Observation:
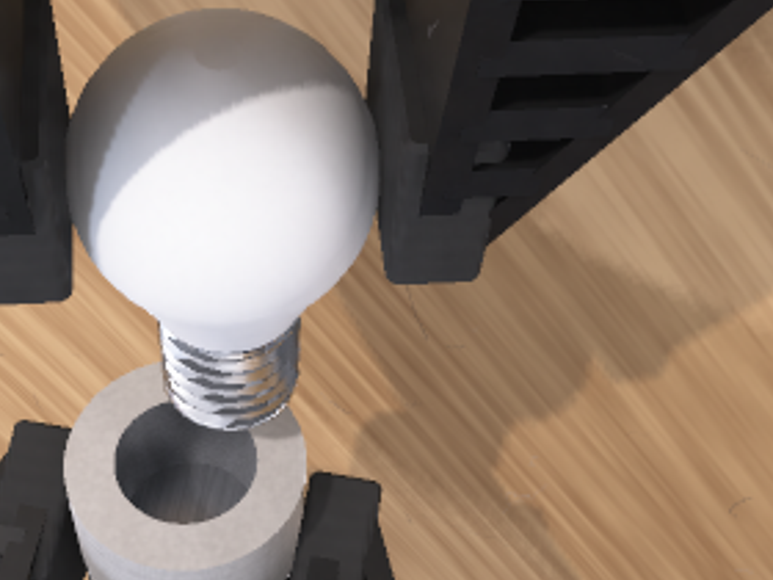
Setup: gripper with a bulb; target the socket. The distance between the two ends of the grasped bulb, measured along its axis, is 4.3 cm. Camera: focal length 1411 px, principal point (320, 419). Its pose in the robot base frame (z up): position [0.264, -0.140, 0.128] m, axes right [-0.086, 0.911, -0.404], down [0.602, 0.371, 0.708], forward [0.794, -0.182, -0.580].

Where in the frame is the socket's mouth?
(185, 460)

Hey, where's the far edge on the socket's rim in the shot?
(182, 399)

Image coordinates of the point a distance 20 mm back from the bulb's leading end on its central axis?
(226, 251)

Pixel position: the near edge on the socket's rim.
(189, 524)

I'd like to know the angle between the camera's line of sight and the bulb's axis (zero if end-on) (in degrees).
34.9°

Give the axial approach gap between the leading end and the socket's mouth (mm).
7.5 mm

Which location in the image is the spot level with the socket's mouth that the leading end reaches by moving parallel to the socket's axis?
(232, 415)

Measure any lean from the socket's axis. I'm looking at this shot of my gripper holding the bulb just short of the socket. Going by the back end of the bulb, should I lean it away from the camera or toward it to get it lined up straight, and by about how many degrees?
Toward the camera, 2.4°

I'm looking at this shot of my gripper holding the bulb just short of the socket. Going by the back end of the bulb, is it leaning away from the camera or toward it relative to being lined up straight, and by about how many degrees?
Away from the camera, 2.4°

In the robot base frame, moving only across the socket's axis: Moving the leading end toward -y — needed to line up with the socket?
yes

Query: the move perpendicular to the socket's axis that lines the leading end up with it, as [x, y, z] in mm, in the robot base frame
[0.8, -2.0, 6.9]

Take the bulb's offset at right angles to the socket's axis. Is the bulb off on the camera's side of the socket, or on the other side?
the other side

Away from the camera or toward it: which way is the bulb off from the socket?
away

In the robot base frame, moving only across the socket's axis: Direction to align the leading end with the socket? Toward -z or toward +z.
+z

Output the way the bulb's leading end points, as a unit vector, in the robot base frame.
[1.00, 0.02, -0.08]
